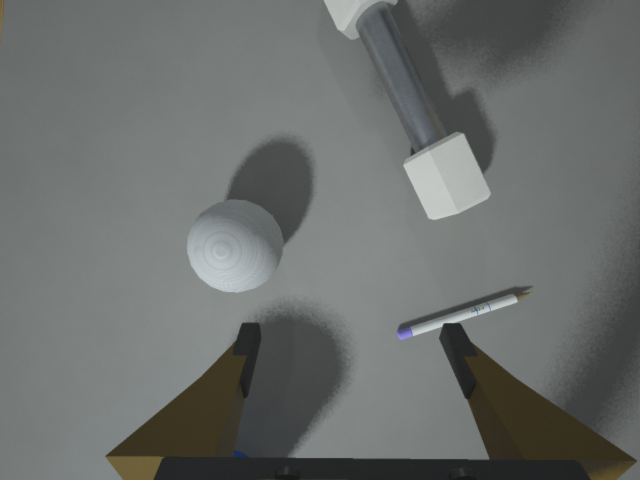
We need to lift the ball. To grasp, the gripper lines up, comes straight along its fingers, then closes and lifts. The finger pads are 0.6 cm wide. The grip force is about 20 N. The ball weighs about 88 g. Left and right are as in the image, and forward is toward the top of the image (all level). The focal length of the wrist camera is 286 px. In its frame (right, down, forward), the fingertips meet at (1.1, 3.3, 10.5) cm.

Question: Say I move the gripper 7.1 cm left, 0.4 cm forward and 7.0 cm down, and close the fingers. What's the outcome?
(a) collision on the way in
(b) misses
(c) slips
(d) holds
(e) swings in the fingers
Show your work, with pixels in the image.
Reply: Open fingertips: (169, 277) and (276, 277)
Their height above the table: 6.4 cm
Way in: clear.
Between the pads: nothing. They close 0.2 cm short of it.
Answer: b
